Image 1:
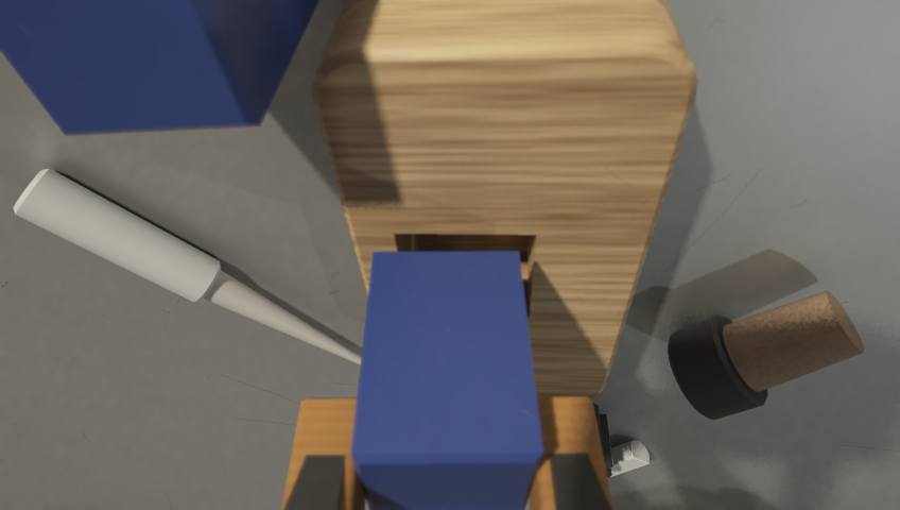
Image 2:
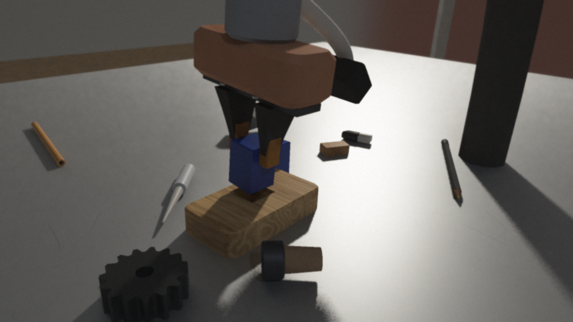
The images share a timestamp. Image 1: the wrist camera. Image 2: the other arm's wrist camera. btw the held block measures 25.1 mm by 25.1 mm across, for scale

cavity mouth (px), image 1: (467, 278)
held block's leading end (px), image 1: (446, 291)
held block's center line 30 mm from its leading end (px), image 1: (447, 446)
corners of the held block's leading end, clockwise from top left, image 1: (379, 251), (512, 250), (502, 325), (390, 326)
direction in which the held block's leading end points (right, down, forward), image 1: [-0.01, -0.75, 0.66]
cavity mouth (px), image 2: (252, 191)
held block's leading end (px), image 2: (251, 184)
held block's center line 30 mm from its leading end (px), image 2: (253, 149)
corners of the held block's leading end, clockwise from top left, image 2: (230, 182), (252, 174), (271, 185), (249, 194)
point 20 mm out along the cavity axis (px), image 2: (252, 168)
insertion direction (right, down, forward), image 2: [-0.04, 0.92, 0.40]
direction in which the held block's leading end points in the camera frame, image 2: [-0.10, 0.89, 0.44]
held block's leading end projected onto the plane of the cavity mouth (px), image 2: (251, 189)
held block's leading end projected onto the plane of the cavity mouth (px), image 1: (448, 271)
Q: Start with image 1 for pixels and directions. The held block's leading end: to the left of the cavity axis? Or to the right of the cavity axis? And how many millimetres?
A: left, 3.8 mm
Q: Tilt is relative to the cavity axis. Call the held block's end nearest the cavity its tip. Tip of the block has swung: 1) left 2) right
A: 1
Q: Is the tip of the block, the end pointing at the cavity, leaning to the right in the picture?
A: No
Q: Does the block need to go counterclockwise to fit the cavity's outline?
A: Yes
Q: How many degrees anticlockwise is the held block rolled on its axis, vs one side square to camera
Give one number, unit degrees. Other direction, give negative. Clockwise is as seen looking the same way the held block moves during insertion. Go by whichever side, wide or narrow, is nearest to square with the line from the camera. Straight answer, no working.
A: 0
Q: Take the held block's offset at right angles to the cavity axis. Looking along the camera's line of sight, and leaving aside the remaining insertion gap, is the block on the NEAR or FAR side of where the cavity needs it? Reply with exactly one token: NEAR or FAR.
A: NEAR
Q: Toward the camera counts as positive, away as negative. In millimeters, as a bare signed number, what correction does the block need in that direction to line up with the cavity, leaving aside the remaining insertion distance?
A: -1.7
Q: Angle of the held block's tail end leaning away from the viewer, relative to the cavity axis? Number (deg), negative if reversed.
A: -1
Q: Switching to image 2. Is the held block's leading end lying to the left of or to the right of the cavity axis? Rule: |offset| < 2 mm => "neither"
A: neither
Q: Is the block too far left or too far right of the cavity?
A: left
